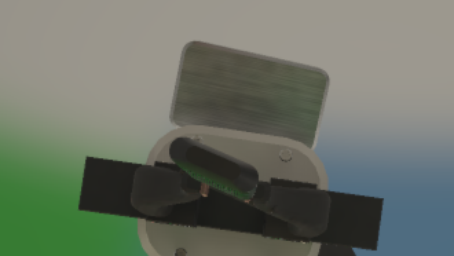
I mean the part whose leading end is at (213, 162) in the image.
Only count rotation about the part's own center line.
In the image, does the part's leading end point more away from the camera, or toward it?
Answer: toward
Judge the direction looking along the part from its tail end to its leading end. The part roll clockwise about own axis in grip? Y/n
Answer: no
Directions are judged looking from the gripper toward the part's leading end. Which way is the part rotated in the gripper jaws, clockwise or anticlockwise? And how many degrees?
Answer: 16 deg anticlockwise
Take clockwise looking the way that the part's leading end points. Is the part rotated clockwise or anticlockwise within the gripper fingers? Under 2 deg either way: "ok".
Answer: anticlockwise
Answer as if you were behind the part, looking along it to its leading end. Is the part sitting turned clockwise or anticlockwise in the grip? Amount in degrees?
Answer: 16 deg anticlockwise
